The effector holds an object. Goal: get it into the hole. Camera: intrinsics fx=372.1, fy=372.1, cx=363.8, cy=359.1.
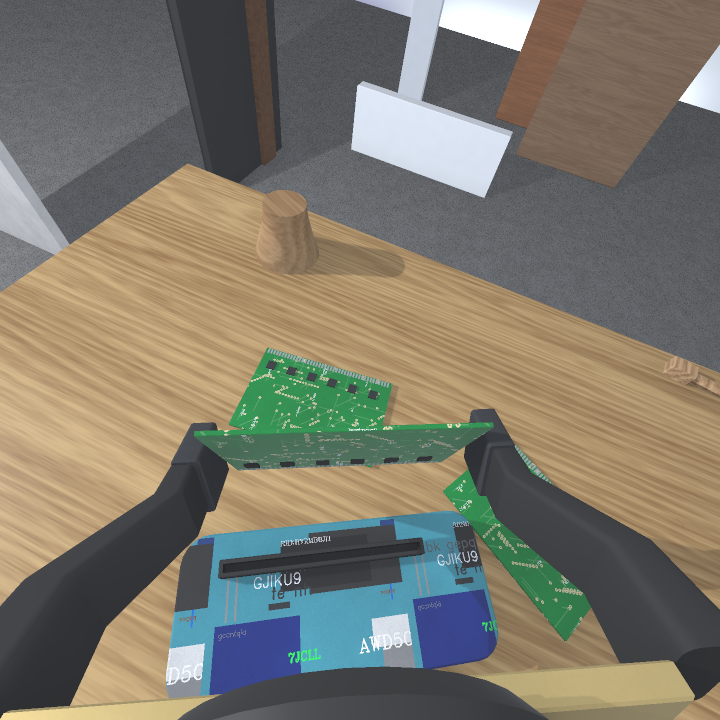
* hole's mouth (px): [325, 556]
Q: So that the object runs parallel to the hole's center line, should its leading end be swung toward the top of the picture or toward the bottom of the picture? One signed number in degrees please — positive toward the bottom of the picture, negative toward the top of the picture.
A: 8
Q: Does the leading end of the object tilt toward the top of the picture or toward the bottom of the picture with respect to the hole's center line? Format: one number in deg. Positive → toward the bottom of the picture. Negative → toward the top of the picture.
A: -8
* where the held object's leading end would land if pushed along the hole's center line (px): [337, 484]
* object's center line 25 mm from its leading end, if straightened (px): [347, 444]
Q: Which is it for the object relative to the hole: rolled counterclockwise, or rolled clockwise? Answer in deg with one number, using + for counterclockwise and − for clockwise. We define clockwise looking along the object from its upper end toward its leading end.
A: -3
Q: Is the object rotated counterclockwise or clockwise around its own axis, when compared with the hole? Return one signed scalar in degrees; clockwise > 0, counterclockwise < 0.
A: 3
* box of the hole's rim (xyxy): [223, 541, 420, 573]
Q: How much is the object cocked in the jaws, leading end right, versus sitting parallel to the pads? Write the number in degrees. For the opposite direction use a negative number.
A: -4
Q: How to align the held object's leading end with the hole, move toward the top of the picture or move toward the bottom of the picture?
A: down
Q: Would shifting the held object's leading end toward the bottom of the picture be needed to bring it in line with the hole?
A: yes
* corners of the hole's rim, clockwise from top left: [224, 563], [418, 541], [420, 549], [223, 573]
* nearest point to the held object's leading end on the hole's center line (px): [329, 547]
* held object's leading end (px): [342, 464]
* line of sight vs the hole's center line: 6 degrees
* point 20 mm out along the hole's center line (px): [327, 551]
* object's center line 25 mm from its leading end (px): [345, 452]
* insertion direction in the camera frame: [-0.13, 0.54, 0.83]
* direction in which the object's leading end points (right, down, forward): [-0.09, 0.43, 0.90]
